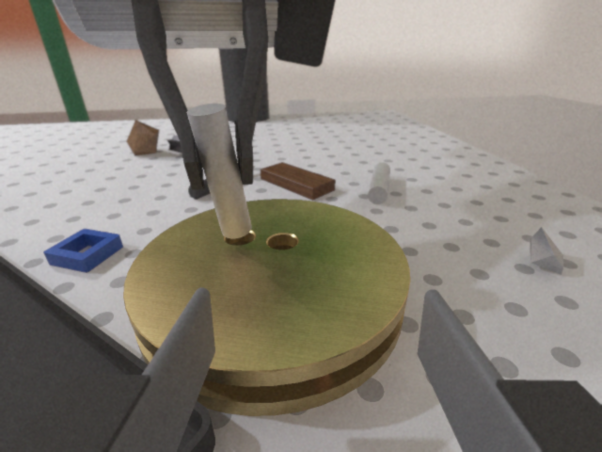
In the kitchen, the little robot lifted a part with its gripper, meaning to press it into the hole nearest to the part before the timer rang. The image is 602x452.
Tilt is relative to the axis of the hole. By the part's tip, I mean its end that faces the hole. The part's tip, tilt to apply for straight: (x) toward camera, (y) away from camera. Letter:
x
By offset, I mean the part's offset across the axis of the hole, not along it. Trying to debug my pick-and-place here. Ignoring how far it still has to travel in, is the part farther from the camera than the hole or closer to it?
Closer
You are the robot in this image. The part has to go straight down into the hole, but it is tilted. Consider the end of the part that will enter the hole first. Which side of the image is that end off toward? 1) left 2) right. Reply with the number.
2
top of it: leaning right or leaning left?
left
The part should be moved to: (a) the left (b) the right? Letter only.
b
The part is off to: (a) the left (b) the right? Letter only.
a
